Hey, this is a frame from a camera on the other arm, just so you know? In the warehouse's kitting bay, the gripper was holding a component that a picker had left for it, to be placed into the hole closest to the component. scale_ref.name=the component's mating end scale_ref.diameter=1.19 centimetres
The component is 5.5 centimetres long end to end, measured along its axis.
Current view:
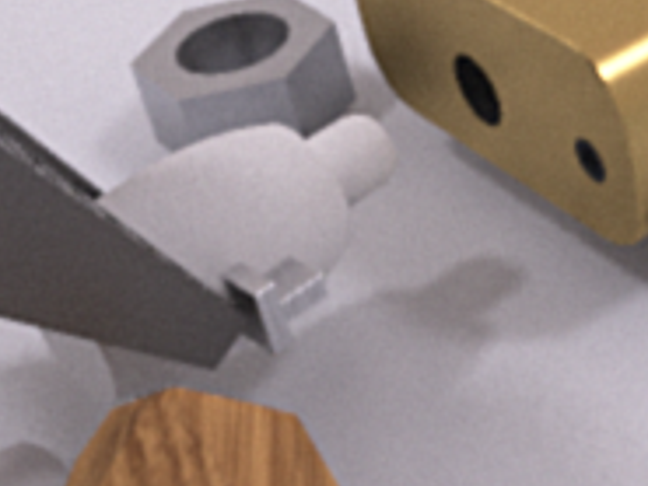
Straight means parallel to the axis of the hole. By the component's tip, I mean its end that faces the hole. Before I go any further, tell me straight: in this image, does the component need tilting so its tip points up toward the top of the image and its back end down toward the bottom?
No

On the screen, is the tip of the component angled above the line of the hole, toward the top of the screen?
Yes

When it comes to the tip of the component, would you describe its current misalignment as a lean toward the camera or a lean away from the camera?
Away
